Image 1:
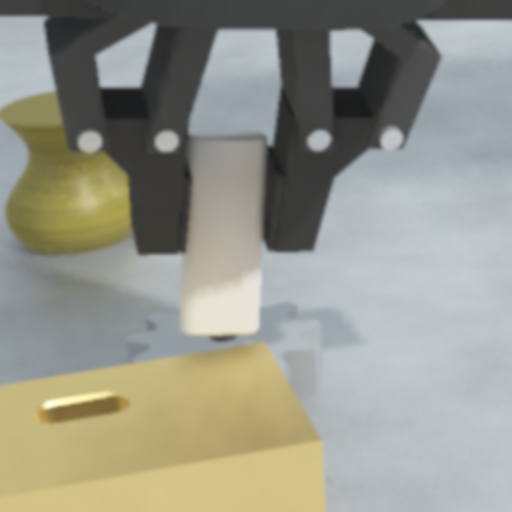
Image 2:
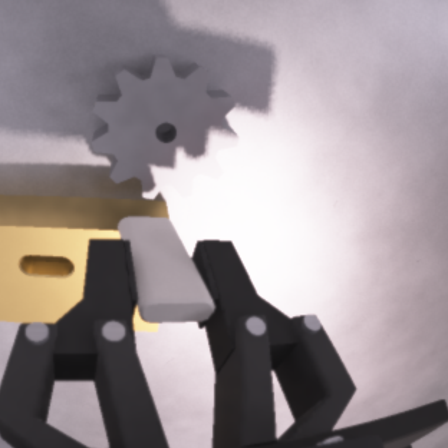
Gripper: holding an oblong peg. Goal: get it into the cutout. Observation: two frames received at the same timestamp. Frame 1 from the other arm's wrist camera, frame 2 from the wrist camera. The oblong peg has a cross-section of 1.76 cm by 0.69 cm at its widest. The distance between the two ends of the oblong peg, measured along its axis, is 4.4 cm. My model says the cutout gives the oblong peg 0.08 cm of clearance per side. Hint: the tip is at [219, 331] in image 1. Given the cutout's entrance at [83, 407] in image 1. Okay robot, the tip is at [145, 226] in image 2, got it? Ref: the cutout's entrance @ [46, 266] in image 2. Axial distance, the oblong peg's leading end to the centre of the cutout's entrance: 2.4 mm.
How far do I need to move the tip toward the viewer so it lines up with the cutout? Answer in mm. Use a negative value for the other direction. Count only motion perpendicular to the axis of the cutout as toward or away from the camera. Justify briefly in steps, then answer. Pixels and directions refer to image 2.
Image 2: tip at [145, 226], cutout at [46, 266]
Image 1: tip at [219, 331], cutout at [83, 407]
Let g be the gap along the axis, d the offset away from image 2's camera, and s the offset to the right in image 2
s ≈ 30.6 mm
In image 2 it looks -20.9 mm out along the axis: 0.61 g + 0.78 d - 0.14 s = -20.9
In image 1 it looks 12.3 mm out along the axis: 0.88 g - 0.47 d - 0.03 s = 12.3
Solving: g = 2.6 mm, d = -23.3 mm
Answer: -23.3
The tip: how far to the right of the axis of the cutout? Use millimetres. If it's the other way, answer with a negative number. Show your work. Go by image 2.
Tip at [145, 226], cutout at [46, 266]
Gap along the axis ≈ 2.4 mm
Pushed straight in, it lands at [145, 222]
Its miss has a component of 91.9 px to the right
Scale that way ≈ 3.01 px/mm
Offset = 91.9 / 3.01 = 30.5 mm
Answer: +30.5
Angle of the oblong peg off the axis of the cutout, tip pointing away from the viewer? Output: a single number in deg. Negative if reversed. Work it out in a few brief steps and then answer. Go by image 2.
Tip at [145, 226]
30 mm back along its center line: [165, 278]
If it were straight, that would be at [148, 286]
The difference has a component of 9.1 px toward the viewer
At about 3.21 px/mm, that's 9.1 / 3.21 = 2.8 mm
Its back end leans asin(2.8 / 30) = 5° that way, so its tip points away from the viewer
Answer: +5
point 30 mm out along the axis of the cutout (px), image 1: [64, 272]
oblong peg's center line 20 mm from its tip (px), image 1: [222, 243]
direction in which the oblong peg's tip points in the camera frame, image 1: [-0.03, 0.94, 0.33]
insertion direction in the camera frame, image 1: [0.09, 0.90, 0.43]
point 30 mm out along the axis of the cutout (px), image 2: [28, 326]
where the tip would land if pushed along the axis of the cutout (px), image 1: [220, 341]
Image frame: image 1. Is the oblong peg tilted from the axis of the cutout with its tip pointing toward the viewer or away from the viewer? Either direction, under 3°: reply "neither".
toward
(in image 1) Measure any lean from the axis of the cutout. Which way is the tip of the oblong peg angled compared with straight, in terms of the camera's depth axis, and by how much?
Toward the camera, 6°
